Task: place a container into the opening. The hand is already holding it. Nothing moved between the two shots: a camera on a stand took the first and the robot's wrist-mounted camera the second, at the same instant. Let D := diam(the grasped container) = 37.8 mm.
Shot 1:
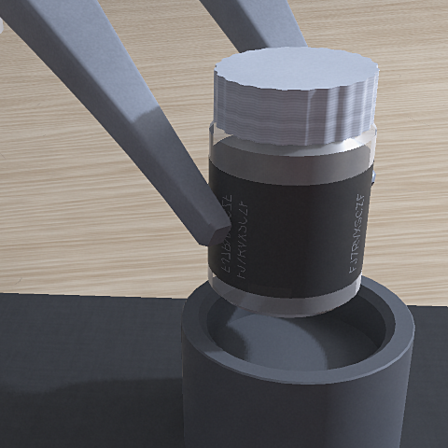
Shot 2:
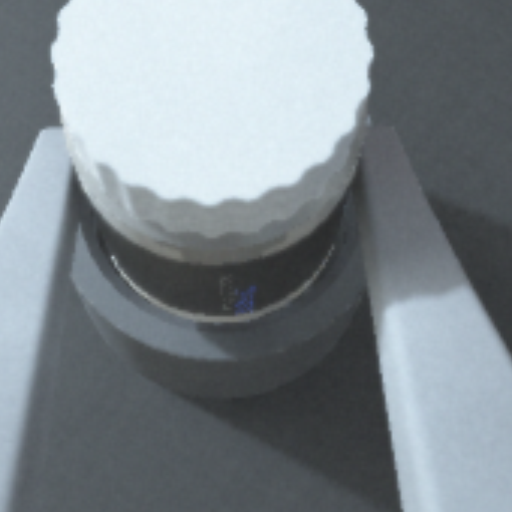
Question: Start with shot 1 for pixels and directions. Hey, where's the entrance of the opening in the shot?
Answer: [294, 315]
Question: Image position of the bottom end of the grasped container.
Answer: [282, 282]
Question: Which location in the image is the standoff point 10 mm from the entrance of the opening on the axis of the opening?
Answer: [296, 280]
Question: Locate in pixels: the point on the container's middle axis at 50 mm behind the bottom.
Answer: [293, 90]
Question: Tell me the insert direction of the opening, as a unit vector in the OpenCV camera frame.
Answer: [0.07, 0.87, 0.49]
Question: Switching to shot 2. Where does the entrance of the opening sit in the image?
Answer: [221, 189]
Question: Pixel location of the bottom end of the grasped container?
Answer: [220, 208]
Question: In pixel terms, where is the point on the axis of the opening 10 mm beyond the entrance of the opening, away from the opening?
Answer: [221, 168]
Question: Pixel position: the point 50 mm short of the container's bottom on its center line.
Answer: [212, 72]
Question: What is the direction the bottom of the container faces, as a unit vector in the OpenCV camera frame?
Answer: [0.03, 0.34, 0.94]
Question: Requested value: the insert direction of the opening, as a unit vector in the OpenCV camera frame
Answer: [0.01, 0.34, 0.94]
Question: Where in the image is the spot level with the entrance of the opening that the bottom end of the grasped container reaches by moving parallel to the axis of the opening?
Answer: [220, 221]
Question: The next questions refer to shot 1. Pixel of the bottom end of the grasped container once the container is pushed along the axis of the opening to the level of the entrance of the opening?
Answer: [281, 305]
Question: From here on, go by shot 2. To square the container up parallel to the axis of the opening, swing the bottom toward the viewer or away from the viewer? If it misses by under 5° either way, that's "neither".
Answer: neither
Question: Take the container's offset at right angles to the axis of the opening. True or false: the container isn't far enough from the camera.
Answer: True
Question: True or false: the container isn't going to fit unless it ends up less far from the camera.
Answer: False
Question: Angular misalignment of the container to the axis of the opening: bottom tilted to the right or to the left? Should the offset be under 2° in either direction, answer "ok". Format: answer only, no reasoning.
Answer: ok
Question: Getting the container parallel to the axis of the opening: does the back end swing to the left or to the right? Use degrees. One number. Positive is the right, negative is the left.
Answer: 1
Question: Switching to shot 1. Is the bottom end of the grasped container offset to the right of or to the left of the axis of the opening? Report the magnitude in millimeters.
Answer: Left, 3 mm
